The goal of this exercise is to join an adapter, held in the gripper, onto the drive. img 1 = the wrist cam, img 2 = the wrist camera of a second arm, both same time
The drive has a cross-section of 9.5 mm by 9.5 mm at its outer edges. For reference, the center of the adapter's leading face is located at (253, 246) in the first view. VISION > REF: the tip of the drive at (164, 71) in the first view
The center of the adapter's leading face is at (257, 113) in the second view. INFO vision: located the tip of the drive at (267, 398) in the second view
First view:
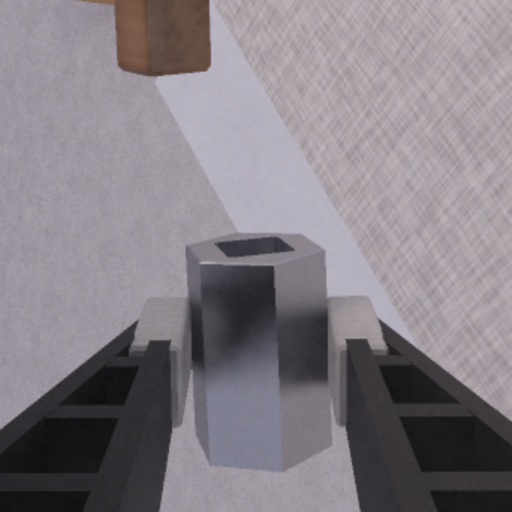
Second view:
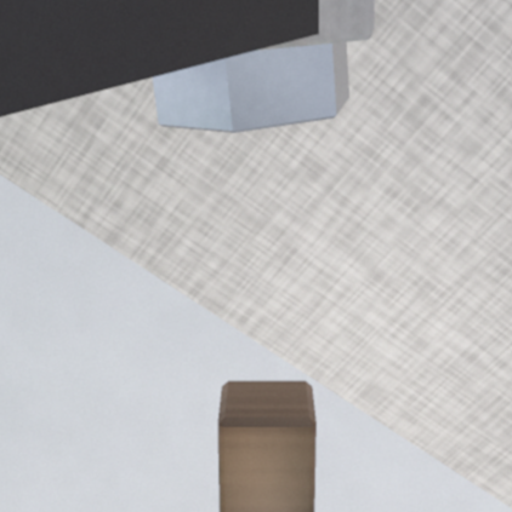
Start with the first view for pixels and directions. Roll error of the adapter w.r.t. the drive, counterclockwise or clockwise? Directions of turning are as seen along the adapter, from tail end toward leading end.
Counterclockwise
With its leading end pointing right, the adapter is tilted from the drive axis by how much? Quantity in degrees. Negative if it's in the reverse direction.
-1
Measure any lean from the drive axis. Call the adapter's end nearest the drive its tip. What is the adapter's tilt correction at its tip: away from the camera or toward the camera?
The tip needs 5° toward the camera.
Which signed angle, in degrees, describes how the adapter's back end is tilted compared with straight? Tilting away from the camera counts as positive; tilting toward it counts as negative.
-5°
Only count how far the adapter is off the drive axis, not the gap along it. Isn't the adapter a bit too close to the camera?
No
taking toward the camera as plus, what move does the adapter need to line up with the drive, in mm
+5.5 mm
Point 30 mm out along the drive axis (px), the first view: (172, 286)
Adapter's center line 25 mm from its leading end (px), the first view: (261, 412)
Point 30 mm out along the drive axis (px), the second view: (267, 94)
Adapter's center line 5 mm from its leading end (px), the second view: (252, 64)
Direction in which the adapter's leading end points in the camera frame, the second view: [0.09, 0.94, 0.34]
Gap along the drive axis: 26.5 mm
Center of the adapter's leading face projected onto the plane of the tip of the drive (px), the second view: (257, 347)
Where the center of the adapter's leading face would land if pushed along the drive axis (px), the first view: (249, 63)
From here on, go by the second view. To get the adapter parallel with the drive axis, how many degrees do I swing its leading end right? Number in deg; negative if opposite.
-5
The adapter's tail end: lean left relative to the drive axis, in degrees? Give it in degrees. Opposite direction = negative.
5
